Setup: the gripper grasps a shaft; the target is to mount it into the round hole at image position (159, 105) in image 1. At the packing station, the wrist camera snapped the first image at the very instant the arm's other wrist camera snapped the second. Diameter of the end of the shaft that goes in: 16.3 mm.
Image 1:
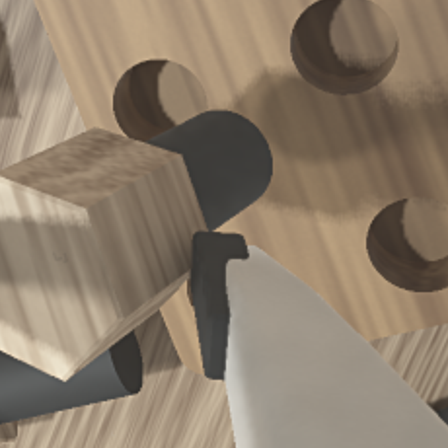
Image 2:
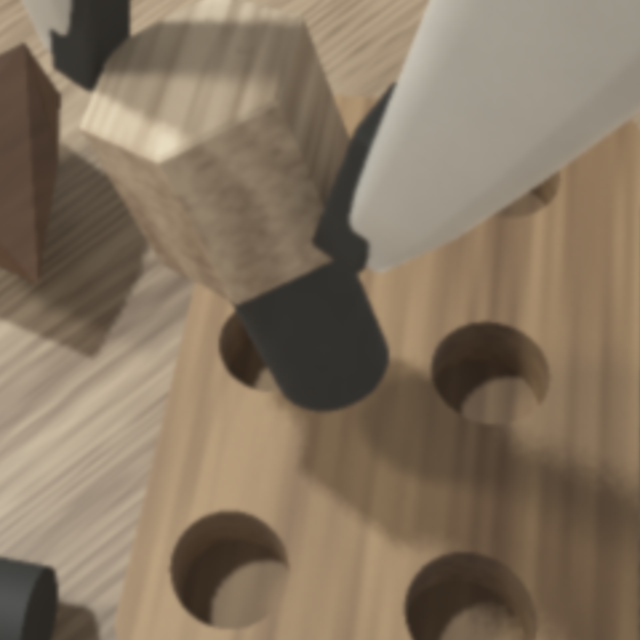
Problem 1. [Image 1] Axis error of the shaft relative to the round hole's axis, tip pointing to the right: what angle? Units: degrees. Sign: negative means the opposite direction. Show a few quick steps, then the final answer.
Tip at x=224, y=159
50 mm back along its center line: x=50, y=264
If it were straight, that would be at x=161, y=287
The difference has a component of 117.2 px to the left
At about 8.14 px/mm, that's 117.2 / 8.14 = 14.4 mm
Its tail end leans asin(14.4 / 50) = 17° that way, so its tip points to the right
=> 17
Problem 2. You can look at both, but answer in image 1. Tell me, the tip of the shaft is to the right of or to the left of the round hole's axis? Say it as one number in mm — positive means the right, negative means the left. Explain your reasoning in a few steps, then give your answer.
Tip at x=224, y=159, round hole at x=159, y=105
Gap along the axis ≈ 14.2 mm
Pushed straight in, it lands at x=236, y=134
Its miss has a component of 78.2 px to the right
Scale that way ≈ 5.83 px/mm
Offset = 78.2 / 5.83 = 13.4 mm
=> 13.4
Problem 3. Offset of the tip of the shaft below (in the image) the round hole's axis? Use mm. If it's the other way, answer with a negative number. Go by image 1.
3.7
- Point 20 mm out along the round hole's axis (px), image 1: x=134, y=138
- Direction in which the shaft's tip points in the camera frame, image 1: [0.60, -0.21, 0.77]
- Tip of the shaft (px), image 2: x=330, y=361
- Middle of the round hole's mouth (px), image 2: x=272, y=342
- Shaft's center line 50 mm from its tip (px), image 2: x=204, y=104
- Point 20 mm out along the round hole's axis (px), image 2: x=262, y=277
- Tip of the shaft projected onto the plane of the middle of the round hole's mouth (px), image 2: x=333, y=404
